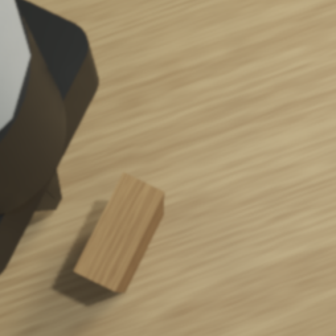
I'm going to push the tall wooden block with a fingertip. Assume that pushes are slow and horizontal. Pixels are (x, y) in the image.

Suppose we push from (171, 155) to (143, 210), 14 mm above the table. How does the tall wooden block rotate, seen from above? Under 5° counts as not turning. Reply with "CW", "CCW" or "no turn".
no turn
